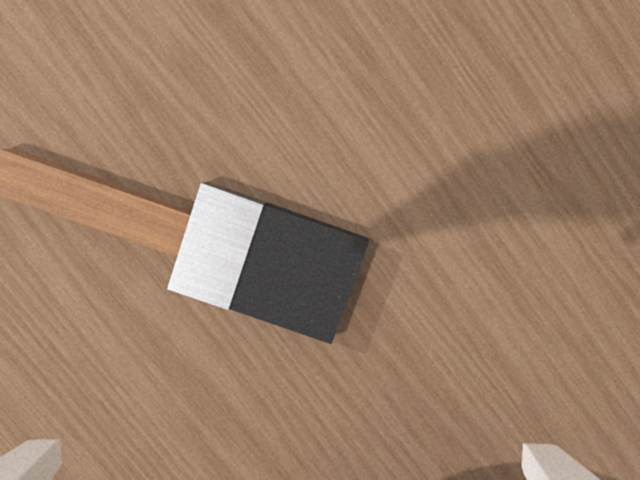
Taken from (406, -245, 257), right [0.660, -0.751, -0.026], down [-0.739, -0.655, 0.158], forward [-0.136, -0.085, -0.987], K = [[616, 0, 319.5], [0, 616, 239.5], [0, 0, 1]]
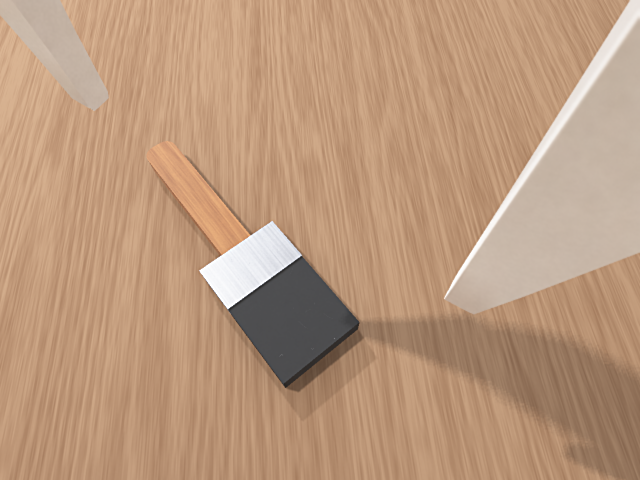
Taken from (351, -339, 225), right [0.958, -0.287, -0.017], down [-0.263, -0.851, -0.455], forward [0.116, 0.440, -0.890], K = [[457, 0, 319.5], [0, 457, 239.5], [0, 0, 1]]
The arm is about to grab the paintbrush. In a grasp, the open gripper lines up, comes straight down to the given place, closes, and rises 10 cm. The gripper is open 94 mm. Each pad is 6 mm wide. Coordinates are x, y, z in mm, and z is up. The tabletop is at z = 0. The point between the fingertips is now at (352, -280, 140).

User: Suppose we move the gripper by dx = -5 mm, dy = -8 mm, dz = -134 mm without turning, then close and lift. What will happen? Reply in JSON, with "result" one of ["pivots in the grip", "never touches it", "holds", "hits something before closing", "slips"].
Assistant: {"result": "slips"}

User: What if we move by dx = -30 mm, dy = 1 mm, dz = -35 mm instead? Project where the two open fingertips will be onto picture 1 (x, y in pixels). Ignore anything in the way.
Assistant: (49, 459) and (401, 463)

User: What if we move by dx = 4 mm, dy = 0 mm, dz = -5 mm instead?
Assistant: (86, 425) and (531, 429)
